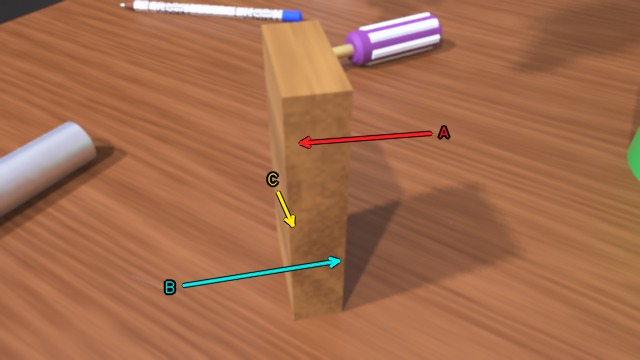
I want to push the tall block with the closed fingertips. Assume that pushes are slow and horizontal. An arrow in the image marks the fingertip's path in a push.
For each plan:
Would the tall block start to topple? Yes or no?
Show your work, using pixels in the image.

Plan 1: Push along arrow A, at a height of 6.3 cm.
Center of mass: [305, 181]
Path: [430, 133] to [301, 143]
The push is 6.3 cm up, and the edge of the base is 0.9 cm past the center of mass.
Tipping takes table friction over about 0.1, and most tables have more.
Answer: Yes
